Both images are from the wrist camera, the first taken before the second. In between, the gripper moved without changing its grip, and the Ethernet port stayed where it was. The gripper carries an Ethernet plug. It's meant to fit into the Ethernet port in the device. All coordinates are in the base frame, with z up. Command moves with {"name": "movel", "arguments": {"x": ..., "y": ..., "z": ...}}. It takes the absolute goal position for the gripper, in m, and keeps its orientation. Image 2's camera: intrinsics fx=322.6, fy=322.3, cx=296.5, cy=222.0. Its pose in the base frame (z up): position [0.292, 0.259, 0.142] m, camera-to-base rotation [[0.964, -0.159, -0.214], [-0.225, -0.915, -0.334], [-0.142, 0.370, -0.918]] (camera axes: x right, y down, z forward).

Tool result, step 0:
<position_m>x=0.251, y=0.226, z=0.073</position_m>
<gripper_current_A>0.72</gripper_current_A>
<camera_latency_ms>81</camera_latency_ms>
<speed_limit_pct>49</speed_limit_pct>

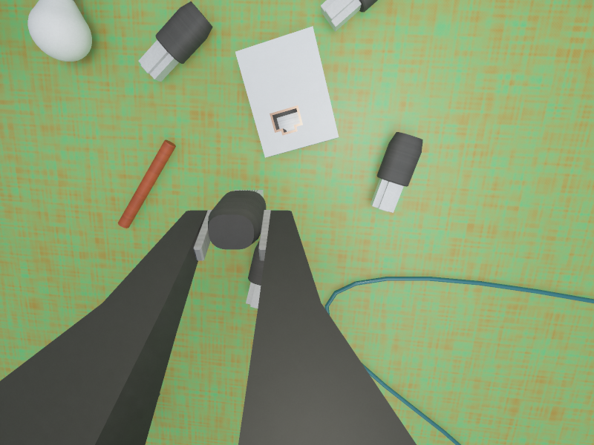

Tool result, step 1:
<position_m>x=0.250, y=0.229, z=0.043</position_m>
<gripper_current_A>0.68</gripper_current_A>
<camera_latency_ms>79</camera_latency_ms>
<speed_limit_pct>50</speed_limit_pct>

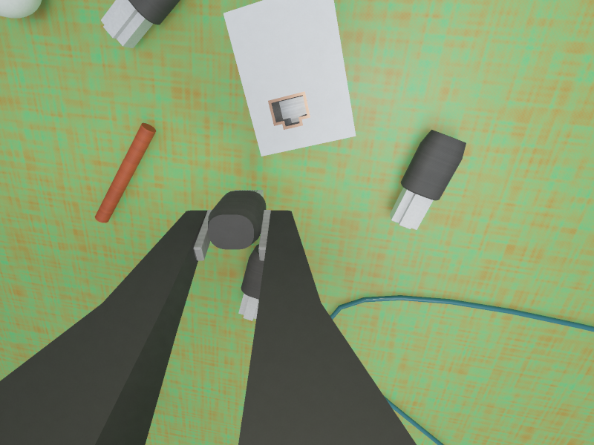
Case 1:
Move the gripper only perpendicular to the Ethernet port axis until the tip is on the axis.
{"name": "movel", "arguments": {"x": 0.273, "y": 0.259, "z": 0.043}}
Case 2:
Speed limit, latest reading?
50%
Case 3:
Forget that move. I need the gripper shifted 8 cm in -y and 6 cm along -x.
{"name": "movel", "arguments": {"x": 0.190, "y": 0.149, "z": 0.043}}
